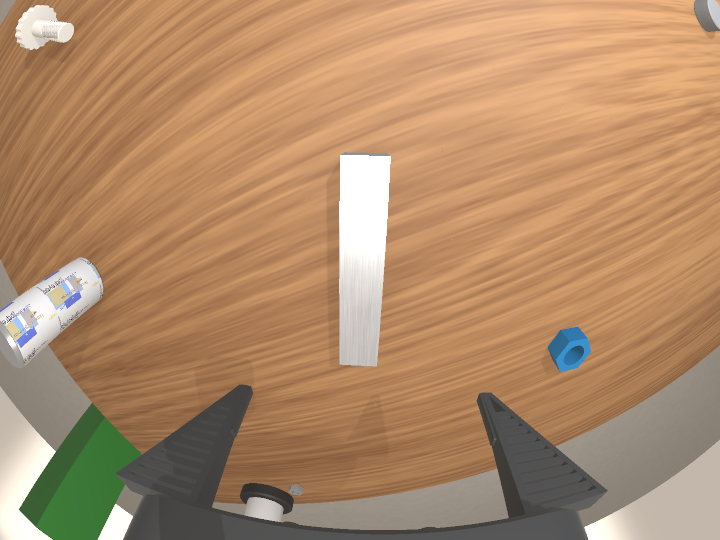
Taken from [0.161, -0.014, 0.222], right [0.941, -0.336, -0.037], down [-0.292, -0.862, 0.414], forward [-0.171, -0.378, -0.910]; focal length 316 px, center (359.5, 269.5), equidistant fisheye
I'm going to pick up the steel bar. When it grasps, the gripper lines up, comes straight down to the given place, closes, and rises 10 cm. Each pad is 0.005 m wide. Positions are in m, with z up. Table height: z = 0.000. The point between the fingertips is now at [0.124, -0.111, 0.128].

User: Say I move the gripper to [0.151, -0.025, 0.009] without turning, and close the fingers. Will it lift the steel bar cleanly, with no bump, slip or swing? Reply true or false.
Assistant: false

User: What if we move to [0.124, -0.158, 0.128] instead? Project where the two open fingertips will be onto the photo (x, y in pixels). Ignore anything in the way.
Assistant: [299, 448] and [485, 448]

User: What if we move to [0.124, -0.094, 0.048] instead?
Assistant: [279, 279] and [439, 284]

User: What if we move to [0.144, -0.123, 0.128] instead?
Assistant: [302, 401] and [519, 399]

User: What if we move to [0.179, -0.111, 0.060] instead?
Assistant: [368, 287] and [528, 290]

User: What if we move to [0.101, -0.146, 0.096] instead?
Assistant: [264, 397] and [432, 405]

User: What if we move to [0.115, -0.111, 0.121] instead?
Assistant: [241, 382] and [455, 392]

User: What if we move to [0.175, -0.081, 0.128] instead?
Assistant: [327, 308] and [579, 309]

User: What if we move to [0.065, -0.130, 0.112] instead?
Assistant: [198, 404] and [366, 424]
